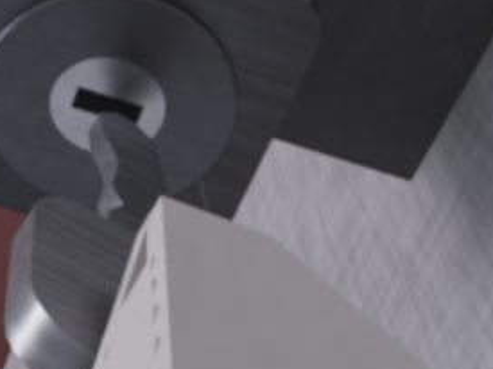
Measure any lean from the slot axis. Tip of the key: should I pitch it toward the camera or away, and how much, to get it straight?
Toward, 15°
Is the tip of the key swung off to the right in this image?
No.
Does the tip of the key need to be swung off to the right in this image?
Yes.
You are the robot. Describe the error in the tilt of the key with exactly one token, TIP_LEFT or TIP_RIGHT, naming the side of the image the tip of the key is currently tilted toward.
TIP_LEFT
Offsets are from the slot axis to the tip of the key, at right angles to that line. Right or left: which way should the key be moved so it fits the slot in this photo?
left
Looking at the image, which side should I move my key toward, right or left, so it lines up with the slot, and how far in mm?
Left, 1.8 mm
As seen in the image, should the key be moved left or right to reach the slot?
Left
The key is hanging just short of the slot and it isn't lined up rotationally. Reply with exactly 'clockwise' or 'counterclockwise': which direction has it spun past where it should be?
clockwise
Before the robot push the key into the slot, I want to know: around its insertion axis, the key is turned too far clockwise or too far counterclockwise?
Too far clockwise
